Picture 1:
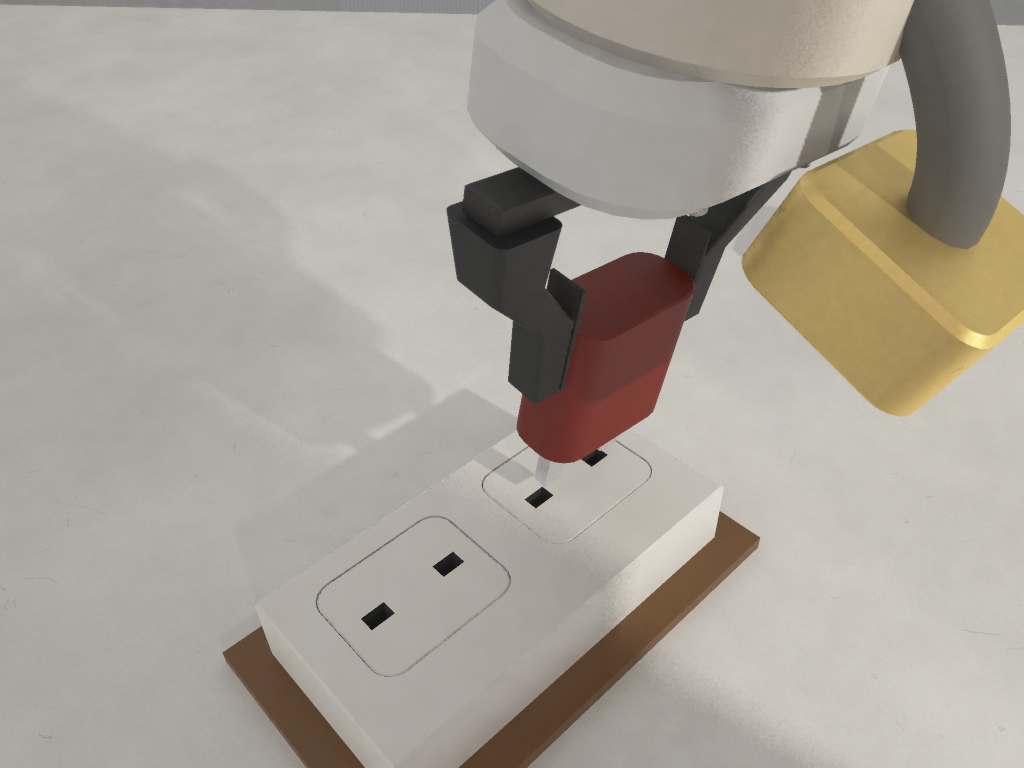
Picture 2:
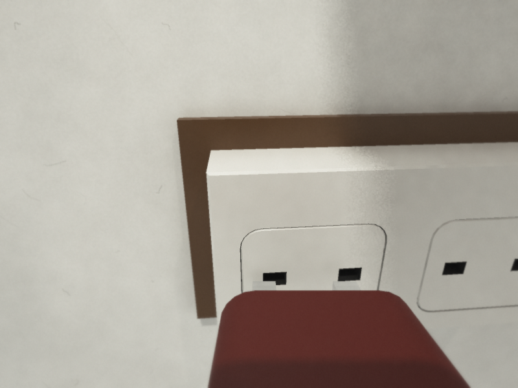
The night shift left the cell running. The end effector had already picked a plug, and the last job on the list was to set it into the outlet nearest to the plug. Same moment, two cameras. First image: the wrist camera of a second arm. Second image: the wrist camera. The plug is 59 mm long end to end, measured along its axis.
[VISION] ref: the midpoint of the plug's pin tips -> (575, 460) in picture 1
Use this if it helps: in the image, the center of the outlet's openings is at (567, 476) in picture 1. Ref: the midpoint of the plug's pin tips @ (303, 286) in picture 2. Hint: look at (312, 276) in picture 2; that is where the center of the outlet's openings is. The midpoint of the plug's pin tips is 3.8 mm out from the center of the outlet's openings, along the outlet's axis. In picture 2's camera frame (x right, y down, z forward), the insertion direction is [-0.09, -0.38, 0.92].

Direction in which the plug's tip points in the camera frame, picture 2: [0.00, -0.25, 0.97]

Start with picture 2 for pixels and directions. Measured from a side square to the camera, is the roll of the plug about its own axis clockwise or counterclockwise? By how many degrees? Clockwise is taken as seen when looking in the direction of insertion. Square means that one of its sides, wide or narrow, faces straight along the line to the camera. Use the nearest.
15 degrees clockwise

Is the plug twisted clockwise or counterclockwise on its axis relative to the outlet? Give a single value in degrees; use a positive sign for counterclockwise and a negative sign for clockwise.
-1

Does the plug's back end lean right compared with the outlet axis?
No
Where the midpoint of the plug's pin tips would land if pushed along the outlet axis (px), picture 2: (300, 278)
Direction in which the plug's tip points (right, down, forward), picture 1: [-0.13, 0.73, 0.67]
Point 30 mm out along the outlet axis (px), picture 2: (348, 369)

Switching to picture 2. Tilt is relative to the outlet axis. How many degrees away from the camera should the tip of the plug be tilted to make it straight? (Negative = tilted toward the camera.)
-9°

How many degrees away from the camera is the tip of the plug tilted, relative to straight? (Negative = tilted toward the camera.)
9°
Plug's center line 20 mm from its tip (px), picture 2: (316, 336)
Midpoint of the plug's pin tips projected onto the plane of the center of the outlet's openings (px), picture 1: (575, 469)
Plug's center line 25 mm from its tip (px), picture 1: (592, 396)
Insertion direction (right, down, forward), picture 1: [0.03, 0.77, 0.64]
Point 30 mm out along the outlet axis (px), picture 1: (569, 395)
